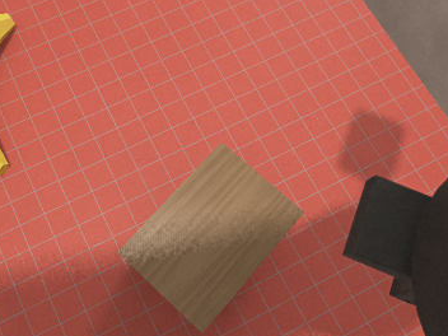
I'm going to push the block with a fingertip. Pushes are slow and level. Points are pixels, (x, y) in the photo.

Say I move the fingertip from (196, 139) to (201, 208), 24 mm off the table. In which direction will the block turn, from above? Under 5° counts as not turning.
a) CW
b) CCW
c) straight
a
